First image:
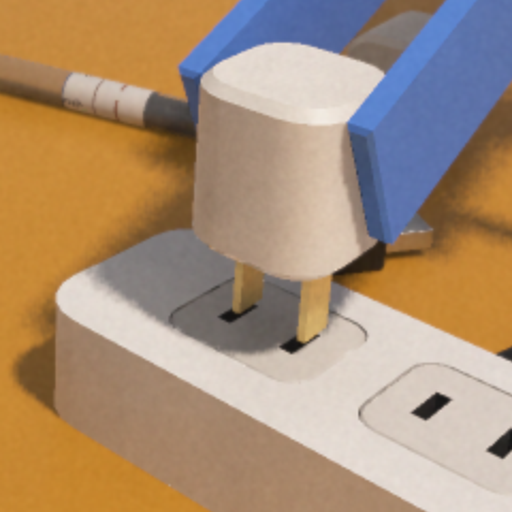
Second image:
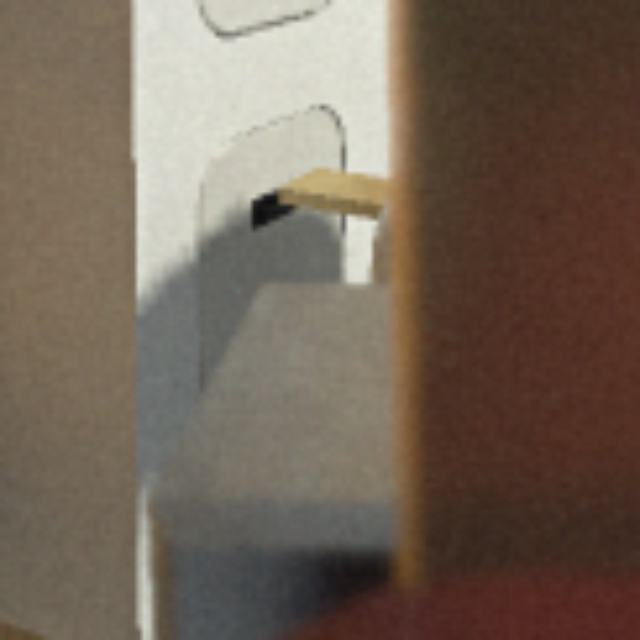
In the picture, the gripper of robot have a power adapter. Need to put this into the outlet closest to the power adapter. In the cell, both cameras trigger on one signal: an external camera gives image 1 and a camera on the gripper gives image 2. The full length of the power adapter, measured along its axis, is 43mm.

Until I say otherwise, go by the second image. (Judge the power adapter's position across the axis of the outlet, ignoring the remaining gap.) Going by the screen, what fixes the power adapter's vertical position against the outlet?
Bring it lower
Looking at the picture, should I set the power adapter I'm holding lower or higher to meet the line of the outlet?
lower
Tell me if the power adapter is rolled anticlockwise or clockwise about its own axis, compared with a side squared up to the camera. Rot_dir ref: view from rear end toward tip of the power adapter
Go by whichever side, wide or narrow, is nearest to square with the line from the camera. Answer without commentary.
Anticlockwise
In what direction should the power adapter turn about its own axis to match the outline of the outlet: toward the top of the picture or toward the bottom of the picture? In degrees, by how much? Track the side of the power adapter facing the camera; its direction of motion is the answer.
Up, 2.8 deg
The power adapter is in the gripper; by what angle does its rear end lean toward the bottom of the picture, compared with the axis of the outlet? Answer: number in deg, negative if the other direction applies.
-0.4
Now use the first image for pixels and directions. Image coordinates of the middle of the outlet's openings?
(268, 326)
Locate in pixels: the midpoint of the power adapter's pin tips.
(279, 320)
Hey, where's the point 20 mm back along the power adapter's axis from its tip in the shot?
(288, 210)
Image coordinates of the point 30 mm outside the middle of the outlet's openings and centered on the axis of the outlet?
(281, 159)
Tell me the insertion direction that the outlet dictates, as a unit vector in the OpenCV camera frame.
[-0.06, 0.94, 0.34]
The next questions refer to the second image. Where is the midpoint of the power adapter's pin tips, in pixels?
(298, 250)
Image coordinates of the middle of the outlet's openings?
(276, 271)
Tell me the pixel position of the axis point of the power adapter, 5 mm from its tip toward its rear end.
(343, 259)
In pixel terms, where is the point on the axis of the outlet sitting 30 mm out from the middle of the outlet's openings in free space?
(565, 330)
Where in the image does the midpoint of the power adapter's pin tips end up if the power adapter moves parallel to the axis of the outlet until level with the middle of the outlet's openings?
(278, 246)
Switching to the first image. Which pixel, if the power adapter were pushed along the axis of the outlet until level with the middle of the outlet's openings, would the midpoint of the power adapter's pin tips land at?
(278, 332)
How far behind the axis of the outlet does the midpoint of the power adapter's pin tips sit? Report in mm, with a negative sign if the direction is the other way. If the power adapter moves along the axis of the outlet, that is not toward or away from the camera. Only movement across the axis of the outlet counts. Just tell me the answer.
-1.6
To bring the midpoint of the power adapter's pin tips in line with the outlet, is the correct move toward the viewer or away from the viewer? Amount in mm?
Away, 1.6 mm
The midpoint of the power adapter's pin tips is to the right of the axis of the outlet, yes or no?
Yes
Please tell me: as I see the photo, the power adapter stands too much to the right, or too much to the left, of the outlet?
Too much to the right
